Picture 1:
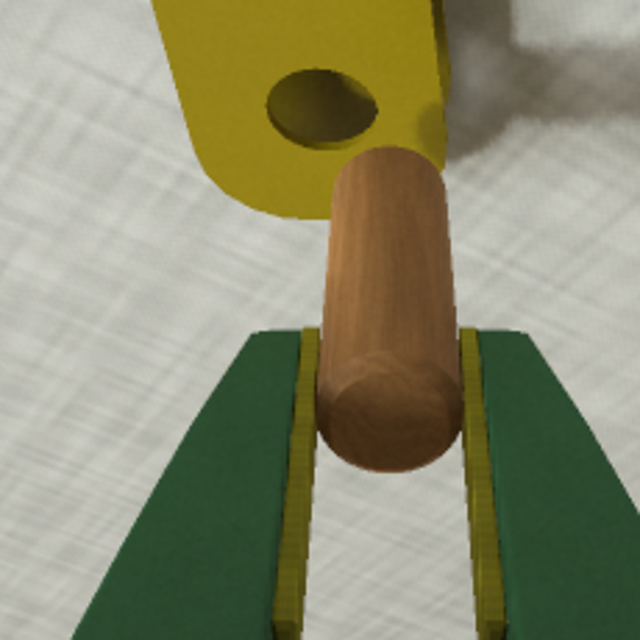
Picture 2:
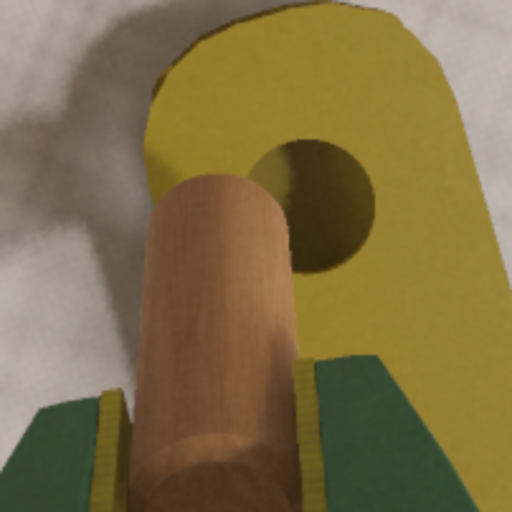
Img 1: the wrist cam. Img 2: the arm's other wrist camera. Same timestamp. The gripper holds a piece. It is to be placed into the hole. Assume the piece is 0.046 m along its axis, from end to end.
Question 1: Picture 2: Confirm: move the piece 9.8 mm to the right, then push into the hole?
Not yet. Tilt the piece's back end 19° toward the top of the picture, pivoting on its leading end. Then make that move, and push it straight in.
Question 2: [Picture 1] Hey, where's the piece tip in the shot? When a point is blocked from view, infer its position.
(389, 191)
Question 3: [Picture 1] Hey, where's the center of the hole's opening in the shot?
(322, 110)
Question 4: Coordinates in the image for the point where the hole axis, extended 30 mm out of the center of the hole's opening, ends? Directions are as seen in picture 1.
(294, 291)
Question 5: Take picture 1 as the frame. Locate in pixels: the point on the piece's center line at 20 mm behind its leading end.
(389, 277)
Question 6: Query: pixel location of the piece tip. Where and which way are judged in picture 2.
(217, 229)
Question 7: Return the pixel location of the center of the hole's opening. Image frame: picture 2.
(307, 206)
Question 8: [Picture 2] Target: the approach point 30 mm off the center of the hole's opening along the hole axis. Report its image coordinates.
(328, 257)
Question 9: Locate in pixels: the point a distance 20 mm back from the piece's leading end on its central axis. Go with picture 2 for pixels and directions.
(217, 337)
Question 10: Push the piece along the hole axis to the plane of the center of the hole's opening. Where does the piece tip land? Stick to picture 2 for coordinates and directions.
(216, 210)
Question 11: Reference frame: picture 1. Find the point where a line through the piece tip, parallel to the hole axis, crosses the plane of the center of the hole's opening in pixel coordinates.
(396, 122)
